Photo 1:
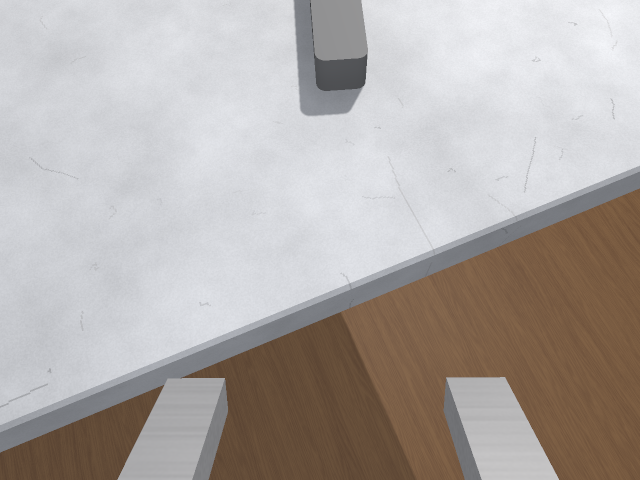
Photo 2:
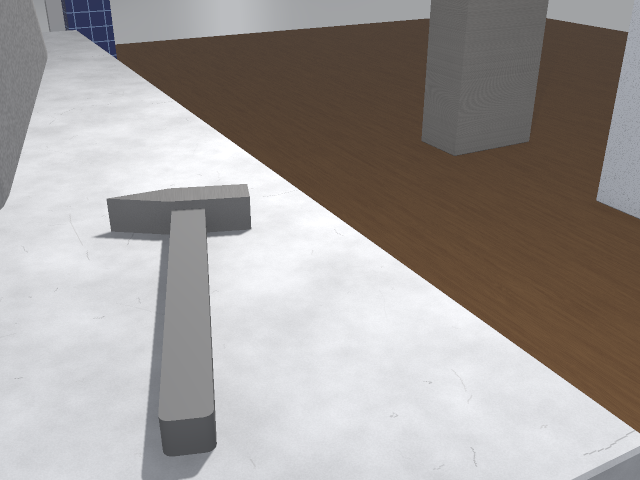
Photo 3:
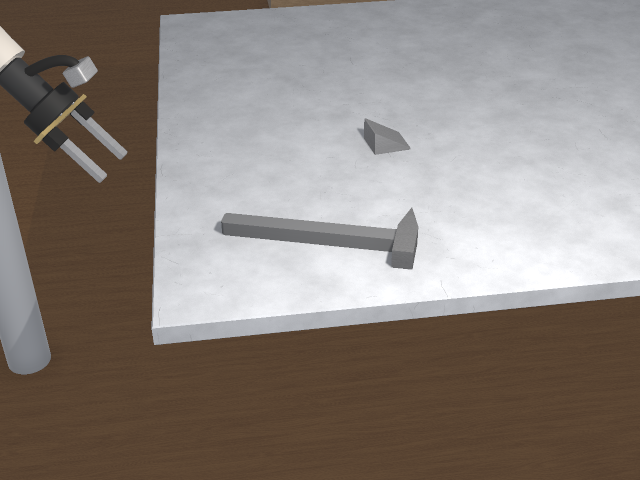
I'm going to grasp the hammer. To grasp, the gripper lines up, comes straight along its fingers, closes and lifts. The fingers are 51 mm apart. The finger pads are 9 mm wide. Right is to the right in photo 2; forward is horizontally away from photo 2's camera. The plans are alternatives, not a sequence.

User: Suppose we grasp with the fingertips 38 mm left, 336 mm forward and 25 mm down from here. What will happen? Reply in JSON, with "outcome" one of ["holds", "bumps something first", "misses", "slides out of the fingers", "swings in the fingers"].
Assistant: {"outcome": "misses"}

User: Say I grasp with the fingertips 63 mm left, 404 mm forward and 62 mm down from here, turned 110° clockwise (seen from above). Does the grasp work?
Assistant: Yes

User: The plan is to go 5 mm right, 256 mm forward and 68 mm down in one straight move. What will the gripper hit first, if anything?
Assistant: The hammer
